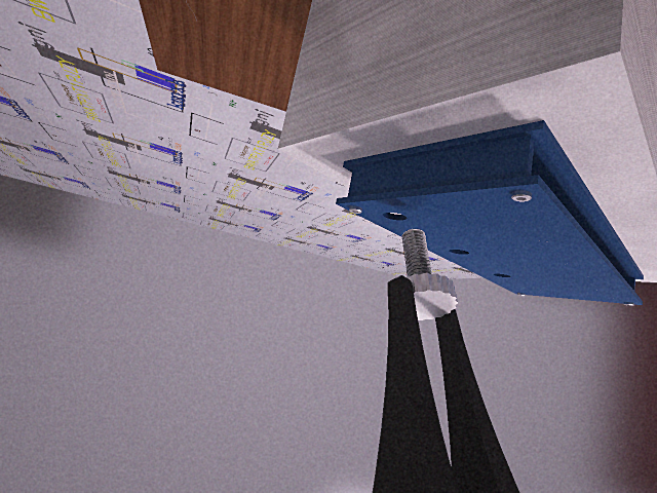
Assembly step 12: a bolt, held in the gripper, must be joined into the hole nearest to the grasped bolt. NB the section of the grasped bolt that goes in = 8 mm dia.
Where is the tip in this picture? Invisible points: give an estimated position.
(413, 235)

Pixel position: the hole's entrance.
(394, 216)

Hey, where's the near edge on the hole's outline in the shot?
(394, 212)

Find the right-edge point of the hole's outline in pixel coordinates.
(406, 218)

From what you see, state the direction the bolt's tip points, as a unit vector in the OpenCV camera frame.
[0.00, -0.80, 0.59]

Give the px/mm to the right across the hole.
2.7

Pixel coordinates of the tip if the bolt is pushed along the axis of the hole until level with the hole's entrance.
(417, 210)

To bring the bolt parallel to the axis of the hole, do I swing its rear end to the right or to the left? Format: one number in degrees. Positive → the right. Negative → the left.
-13

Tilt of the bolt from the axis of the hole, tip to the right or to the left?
left

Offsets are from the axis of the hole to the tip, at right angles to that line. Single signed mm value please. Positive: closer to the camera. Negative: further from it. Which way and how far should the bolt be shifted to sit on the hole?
-11

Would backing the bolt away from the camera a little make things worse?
No

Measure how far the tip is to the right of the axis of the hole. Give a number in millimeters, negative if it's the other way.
7

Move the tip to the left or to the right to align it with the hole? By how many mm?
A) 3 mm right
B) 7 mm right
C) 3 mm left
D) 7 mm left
D

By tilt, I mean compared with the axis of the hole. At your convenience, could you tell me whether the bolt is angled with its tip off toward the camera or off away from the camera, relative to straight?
Away
